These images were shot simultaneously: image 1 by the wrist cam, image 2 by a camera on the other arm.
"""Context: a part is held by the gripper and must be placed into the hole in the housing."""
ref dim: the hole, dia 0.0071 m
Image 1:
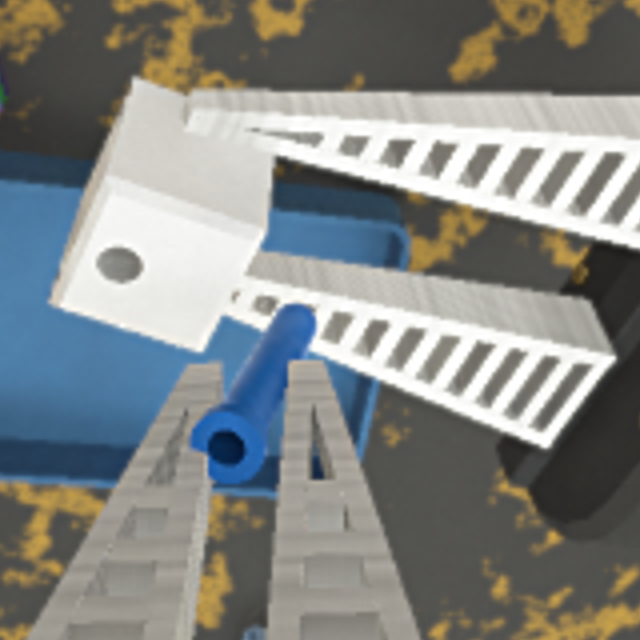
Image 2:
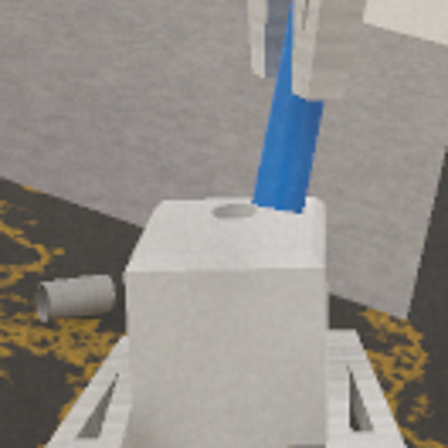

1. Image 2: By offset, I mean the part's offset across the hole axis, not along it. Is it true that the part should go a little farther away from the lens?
Yes
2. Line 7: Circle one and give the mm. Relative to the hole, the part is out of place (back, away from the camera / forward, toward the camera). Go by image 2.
Forward, toward the camera, 26.0 mm
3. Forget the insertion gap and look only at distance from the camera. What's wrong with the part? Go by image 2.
Too close to the camera.
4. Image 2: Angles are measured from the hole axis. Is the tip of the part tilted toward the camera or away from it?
toward
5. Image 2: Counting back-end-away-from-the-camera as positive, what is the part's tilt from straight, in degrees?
17 degrees
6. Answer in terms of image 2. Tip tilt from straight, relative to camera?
17° toward the camera.
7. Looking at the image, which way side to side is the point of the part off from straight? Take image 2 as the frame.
Left
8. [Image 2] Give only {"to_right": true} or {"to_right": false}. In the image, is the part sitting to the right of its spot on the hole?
{"to_right": true}
